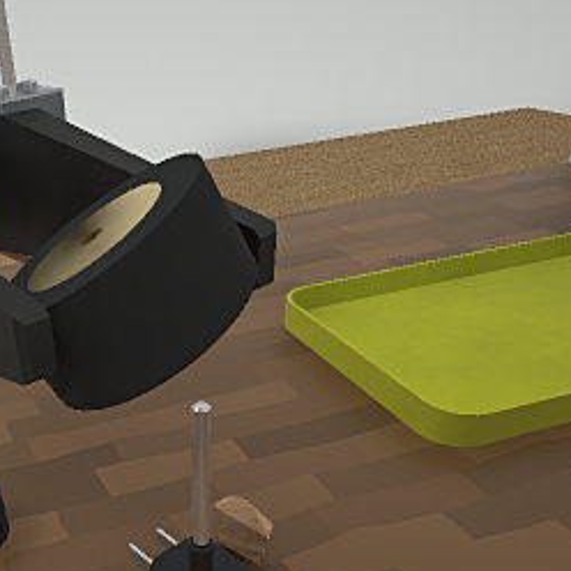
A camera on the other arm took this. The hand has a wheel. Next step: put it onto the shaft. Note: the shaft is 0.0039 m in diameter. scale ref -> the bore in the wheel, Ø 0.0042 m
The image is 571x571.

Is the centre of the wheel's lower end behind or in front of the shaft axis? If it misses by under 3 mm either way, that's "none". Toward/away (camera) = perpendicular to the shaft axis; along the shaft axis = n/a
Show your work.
Lower end at (154, 332), shaft at (201, 405)
Gap along the axis ≈ 23.0 mm
Pushed straight on, it lands at (160, 449)
Its miss has a component of 42.6 px toward the viewer
Scale that way ≈ 2.69 px/mm
Offset = 42.6 / 2.69 = 15.8 mm
So: in front
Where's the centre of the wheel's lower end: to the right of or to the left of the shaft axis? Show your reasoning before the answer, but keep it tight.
Lower end at (154, 332), shaft at (201, 405)
Gap along the axis ≈ 23.0 mm
Pushed straight on, it lands at (160, 449)
Its miss has a component of 42.1 px to the left
Scale that way ≈ 5.11 px/mm
Offset = 42.1 / 5.11 = 8.2 mm
So: left
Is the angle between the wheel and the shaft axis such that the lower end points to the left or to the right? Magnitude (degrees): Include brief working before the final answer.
Lower end at (154, 332)
10 mm back along its center line: (121, 281)
If it were straight, that would be at (151, 271)
The difference has a component of 31.3 px to the left
At about 6.37 px/mm, that's 31.3 / 6.37 = 4.9 mm
Its tail end leans asin(4.9 / 10) = 29° that way, so its lower end points to the right
So: right, 29°
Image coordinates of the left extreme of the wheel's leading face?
(63, 386)
